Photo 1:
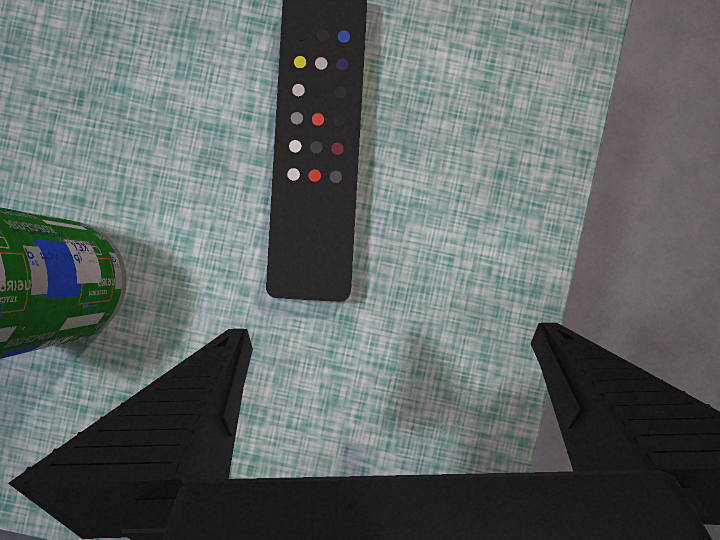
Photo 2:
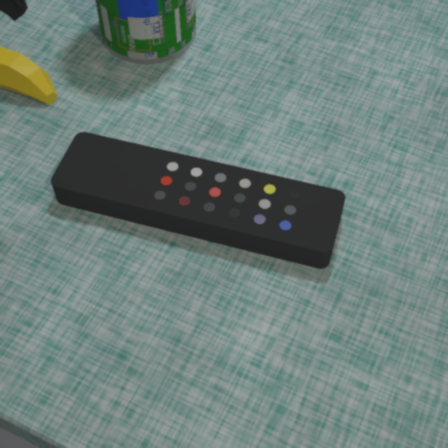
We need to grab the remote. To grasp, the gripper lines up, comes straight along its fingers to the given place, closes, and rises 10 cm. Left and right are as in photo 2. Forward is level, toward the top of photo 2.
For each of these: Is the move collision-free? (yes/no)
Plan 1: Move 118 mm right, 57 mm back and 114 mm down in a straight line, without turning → no
